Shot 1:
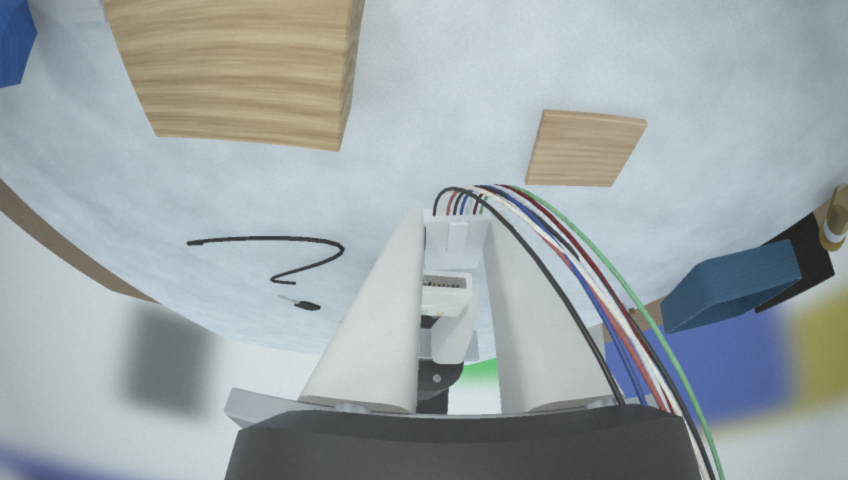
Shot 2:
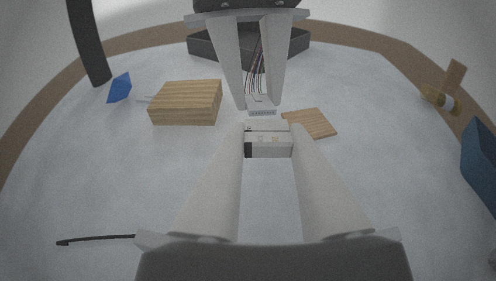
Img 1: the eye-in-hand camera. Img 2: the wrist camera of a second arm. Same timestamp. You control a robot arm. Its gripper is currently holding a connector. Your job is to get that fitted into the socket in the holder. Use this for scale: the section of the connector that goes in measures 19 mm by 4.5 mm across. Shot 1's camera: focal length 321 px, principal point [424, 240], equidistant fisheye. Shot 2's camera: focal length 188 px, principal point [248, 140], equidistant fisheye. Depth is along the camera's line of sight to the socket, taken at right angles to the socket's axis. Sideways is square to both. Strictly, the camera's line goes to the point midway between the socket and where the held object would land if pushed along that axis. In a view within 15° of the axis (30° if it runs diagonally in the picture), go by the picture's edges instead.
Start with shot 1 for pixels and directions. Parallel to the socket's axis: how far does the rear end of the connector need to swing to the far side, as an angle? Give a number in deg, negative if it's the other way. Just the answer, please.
5
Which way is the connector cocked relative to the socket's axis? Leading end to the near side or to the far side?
far side
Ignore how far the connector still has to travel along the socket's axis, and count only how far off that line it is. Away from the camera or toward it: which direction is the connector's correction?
Away from the camera.
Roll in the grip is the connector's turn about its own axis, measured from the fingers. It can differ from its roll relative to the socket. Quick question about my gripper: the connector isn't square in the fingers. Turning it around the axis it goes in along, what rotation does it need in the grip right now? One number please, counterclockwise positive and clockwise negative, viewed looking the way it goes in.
-5°
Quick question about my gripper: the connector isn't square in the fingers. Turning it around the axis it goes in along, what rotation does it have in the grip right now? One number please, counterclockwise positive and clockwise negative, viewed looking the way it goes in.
5°
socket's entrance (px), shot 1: [443, 281]
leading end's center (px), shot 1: [451, 264]
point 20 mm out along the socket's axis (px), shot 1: [456, 254]
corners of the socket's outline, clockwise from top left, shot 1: [419, 274], [465, 277], [466, 288], [419, 285]
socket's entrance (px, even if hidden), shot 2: [265, 126]
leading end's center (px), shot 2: [263, 113]
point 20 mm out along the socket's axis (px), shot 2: [263, 110]
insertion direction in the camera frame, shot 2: [-0.01, 0.61, -0.79]
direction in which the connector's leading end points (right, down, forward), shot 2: [0.18, 0.60, -0.78]
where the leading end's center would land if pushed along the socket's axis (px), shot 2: [264, 124]
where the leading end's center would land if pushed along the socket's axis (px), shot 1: [441, 283]
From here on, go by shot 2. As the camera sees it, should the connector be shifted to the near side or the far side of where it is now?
the far side
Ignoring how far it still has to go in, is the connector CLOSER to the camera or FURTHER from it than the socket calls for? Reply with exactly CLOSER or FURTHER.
CLOSER
